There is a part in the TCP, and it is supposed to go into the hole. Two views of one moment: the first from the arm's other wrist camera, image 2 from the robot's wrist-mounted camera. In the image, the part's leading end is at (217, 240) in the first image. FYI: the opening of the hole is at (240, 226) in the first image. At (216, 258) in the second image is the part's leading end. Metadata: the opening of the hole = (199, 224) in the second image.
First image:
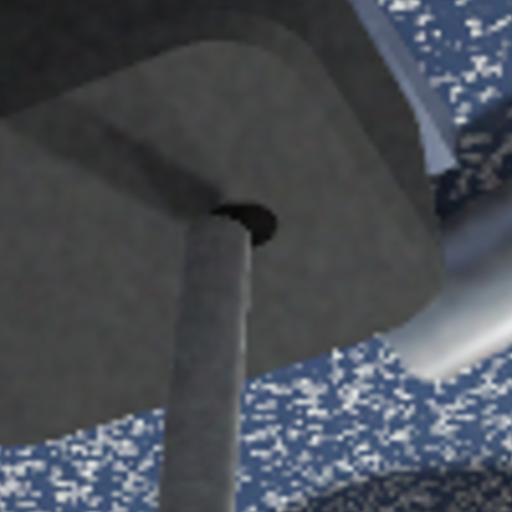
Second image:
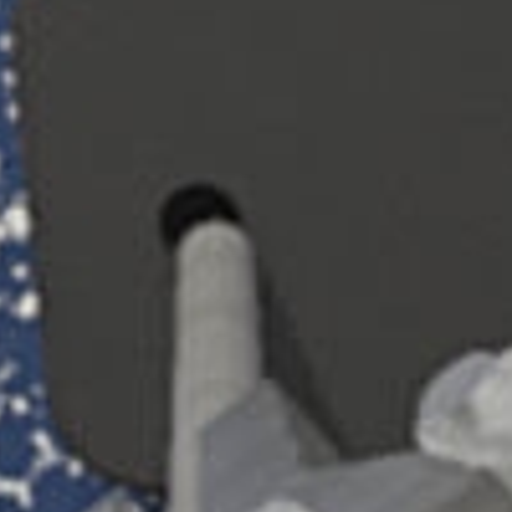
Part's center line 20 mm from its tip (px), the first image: (204, 390)
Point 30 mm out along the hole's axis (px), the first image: (257, 469)
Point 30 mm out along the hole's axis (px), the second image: (175, 308)
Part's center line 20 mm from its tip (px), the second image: (217, 342)
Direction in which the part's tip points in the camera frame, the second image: [-0.02, -0.44, 0.90]
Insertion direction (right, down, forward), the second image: [0.04, -0.33, 0.94]
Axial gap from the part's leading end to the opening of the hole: 0.32 cm
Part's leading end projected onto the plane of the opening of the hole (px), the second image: (218, 250)
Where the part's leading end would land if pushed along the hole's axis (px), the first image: (216, 216)

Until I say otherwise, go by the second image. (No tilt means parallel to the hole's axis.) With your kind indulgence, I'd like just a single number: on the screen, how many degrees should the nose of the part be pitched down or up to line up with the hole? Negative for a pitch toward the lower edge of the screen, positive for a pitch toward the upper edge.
-6°

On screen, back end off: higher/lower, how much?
Lower, 6°

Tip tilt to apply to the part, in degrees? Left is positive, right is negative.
-3°

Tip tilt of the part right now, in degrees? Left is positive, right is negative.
+3°

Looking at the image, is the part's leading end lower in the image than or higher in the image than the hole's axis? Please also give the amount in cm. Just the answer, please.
0.25 cm lower

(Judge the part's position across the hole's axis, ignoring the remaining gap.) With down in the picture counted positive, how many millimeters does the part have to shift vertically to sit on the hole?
-2.5 mm

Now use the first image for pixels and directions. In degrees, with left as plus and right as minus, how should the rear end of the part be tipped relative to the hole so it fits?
-6°

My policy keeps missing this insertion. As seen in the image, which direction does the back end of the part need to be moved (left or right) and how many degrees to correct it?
Right, 6 degrees
